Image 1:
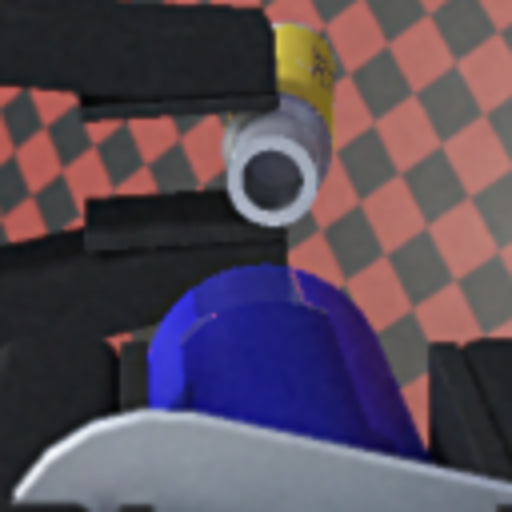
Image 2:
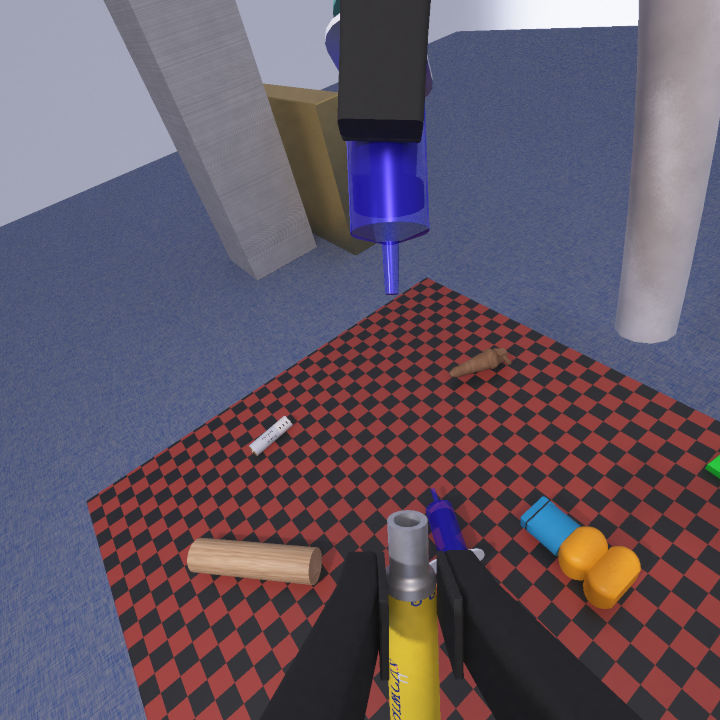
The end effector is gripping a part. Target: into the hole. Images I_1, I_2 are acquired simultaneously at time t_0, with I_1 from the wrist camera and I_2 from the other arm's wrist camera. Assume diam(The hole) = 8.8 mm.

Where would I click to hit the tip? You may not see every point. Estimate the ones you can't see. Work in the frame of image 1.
[252, 325]
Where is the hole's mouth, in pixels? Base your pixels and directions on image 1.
[272, 180]
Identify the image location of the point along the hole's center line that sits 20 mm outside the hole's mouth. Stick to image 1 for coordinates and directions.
[266, 217]
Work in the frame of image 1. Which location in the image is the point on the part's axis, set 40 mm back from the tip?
[289, 486]
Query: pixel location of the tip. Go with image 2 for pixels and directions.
[392, 294]
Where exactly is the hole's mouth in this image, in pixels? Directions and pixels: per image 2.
[407, 519]
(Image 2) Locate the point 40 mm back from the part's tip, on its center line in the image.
[386, 154]
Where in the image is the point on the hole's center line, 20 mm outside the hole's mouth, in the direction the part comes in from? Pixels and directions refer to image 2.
[404, 458]
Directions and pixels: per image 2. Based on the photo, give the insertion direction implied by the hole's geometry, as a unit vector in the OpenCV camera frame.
[0.05, 0.99, 0.16]
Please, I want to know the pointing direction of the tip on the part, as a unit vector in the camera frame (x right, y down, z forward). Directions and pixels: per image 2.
[0.04, 1.00, 0.04]
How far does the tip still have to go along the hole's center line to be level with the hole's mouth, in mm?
70 mm
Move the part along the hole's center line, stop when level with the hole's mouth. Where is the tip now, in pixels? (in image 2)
[401, 519]
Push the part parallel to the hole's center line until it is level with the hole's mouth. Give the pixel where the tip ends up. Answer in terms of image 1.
[276, 168]
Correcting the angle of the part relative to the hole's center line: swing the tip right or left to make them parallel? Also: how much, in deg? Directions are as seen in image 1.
Right, 7 degrees
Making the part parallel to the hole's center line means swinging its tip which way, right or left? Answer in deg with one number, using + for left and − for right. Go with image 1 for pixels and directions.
-7
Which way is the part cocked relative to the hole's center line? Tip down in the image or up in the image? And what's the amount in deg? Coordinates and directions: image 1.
0 degrees
